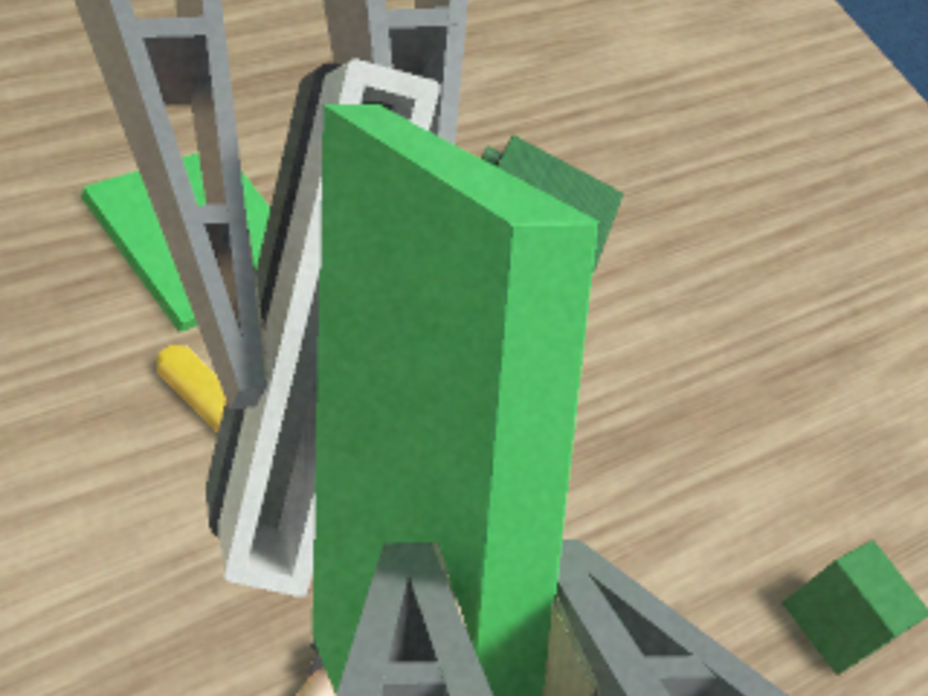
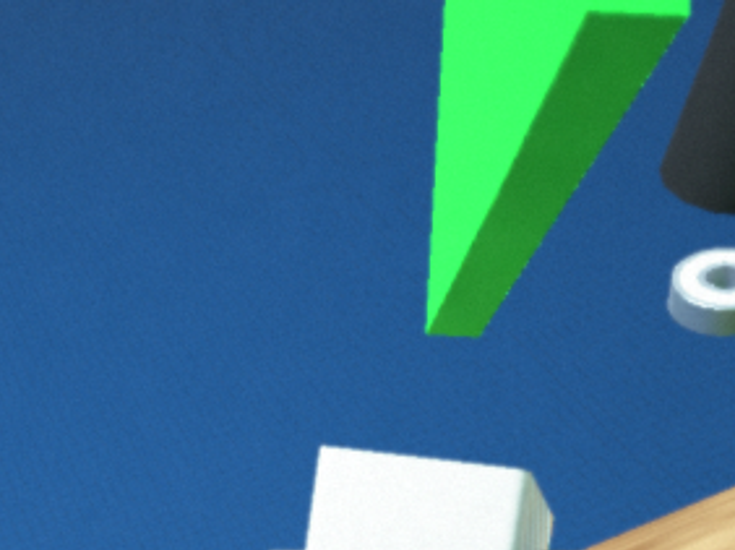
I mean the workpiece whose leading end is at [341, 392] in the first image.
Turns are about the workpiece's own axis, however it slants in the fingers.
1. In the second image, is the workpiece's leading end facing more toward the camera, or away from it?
toward
